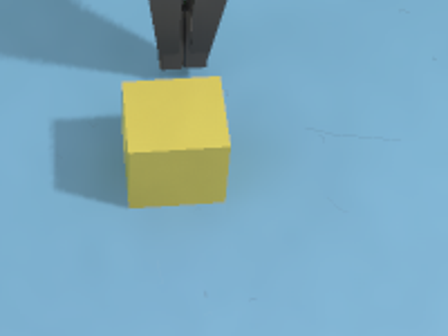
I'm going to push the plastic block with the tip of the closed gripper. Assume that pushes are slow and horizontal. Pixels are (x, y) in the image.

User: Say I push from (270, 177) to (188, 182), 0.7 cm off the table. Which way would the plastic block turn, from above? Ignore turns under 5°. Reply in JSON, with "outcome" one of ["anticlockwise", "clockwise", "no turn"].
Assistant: {"outcome": "clockwise"}

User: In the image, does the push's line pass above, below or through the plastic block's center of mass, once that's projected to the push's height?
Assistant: Below it

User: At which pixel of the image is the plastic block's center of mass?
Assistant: (174, 143)
